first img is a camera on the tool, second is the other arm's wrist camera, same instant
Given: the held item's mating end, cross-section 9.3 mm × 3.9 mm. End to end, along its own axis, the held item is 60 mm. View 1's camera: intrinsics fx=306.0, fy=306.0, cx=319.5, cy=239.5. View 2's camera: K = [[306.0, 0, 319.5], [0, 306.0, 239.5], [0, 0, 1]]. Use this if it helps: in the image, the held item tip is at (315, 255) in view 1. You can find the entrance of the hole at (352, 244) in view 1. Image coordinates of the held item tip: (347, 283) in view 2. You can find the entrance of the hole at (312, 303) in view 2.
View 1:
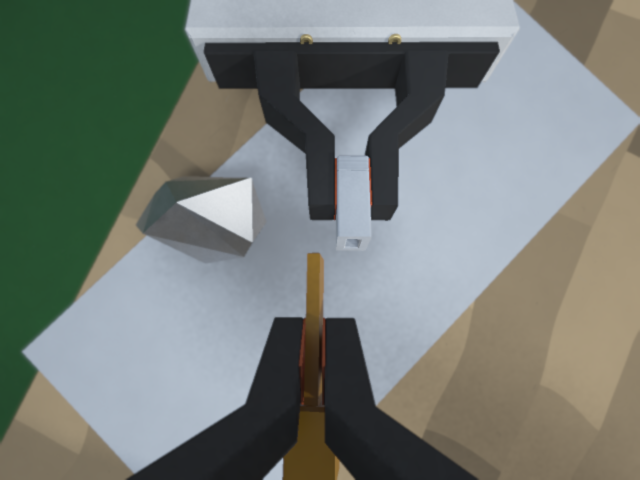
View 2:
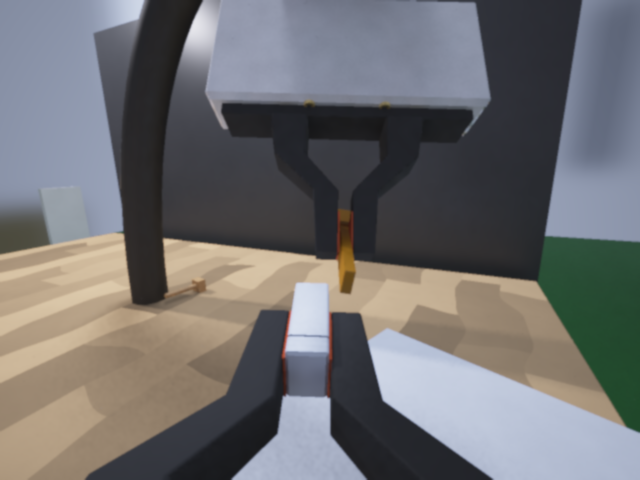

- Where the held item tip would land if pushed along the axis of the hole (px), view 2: (348, 292)
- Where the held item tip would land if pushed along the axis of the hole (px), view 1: (316, 239)
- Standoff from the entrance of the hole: 5.4 mm
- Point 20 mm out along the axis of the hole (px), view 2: (314, 271)

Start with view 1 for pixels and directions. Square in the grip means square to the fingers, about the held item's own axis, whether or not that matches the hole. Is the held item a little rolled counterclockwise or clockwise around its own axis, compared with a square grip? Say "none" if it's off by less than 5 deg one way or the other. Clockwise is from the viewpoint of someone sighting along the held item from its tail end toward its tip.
Counterclockwise
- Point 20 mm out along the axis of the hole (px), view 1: (353, 305)

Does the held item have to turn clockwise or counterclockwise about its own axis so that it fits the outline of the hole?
Clockwise
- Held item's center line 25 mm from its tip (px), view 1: (314, 339)
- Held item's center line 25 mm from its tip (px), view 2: (344, 250)

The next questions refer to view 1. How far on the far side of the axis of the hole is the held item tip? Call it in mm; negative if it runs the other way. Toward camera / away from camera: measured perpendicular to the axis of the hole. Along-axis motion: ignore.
-5.2

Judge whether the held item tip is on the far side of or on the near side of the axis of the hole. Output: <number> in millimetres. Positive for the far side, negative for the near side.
-5.2
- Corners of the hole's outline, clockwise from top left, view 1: (347, 239), (360, 239), (357, 248), (345, 248)

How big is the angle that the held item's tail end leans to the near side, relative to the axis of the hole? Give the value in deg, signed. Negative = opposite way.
-2

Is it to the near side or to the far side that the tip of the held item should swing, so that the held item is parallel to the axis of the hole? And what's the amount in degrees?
2 deg to the far side
